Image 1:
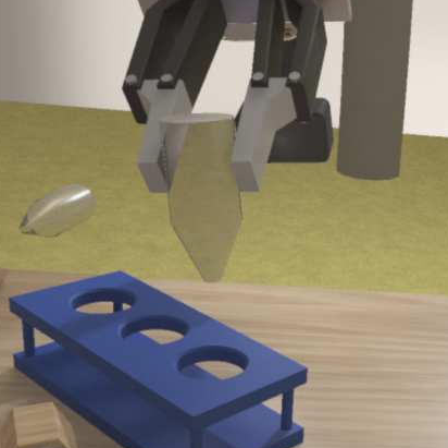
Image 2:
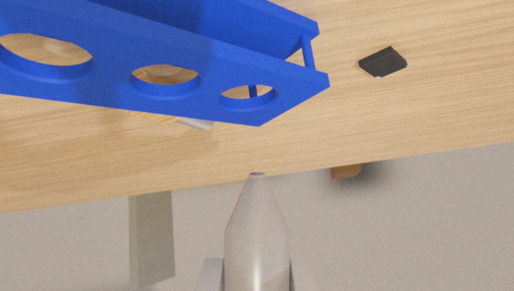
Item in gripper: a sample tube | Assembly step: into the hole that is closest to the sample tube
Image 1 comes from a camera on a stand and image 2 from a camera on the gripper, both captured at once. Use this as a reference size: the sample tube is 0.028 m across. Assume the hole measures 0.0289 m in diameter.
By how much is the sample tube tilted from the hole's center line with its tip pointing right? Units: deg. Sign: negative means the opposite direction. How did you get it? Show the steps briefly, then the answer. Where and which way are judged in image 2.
Tip at (257,173)
30 mm back along its center line: (257,241)
If it were straight, that would be at (265,241)
The difference has a component of 8.3 px left
At about 2.31 px/mm, that's 8.3 / 2.31 = 3.6 mm
Its back end leans asin(3.6 / 30) = 7° that way, so its tip points right
Final answer: 7
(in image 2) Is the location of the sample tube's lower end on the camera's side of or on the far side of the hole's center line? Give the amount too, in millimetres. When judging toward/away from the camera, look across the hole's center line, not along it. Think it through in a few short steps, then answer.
Image 2: tip at (257,173), hole at (247,99)
Image 1: tip at (212,280), hole at (211,362)
Let g be the gap along the axis, d the offset away from image 2's camera, and s the offset to the right in image 2
s ≈ 0.0 mm
In image 2 it looks 34.0 mm out along the axis: 0.91 g + 0.41 d = 34.0
In image 1 it looks 33.1 mm out along the axis: 0.88 g - 0.45 d - 0.12 s = 33.1
Solving: g = 37.5 mm, d = -0.3 mm
Final answer: Camera's side, 0.3 mm
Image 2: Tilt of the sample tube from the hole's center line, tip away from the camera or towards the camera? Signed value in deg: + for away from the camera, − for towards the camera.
2
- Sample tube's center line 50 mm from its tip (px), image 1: (200,158)
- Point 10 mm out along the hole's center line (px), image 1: (211,340)
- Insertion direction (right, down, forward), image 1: [-0.10, 0.94, 0.33]
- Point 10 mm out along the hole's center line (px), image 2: (250,118)
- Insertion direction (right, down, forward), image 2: [-0.12, -0.96, 0.27]
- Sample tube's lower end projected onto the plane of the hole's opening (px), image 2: (247,99)
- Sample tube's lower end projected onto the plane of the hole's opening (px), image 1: (211,361)
